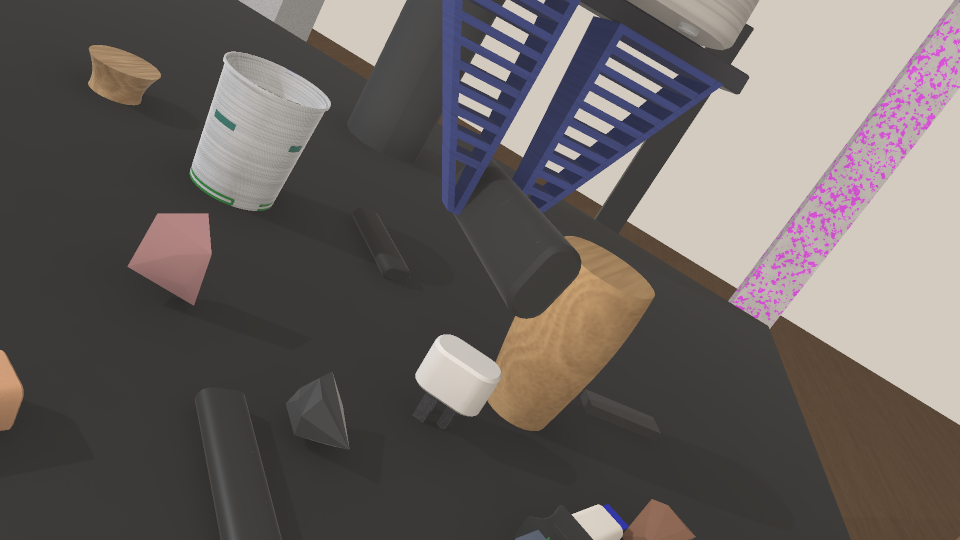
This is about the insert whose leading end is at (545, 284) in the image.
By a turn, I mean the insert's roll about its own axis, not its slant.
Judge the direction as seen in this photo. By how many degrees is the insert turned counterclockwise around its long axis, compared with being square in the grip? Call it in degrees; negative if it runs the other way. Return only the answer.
-15

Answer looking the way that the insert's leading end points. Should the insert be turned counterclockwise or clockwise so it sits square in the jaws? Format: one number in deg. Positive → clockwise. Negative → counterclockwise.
+15

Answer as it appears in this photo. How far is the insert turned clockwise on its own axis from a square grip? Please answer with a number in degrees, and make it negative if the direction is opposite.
+15

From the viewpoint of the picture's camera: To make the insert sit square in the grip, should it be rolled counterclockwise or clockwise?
counterclockwise
